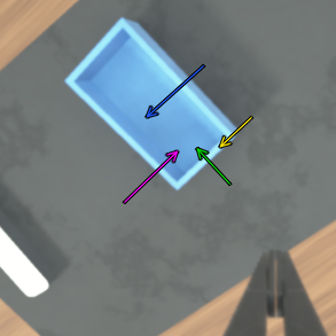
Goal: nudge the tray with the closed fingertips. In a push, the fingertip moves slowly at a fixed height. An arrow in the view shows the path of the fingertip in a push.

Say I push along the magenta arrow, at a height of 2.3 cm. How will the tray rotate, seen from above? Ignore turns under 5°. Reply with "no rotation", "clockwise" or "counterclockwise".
counterclockwise
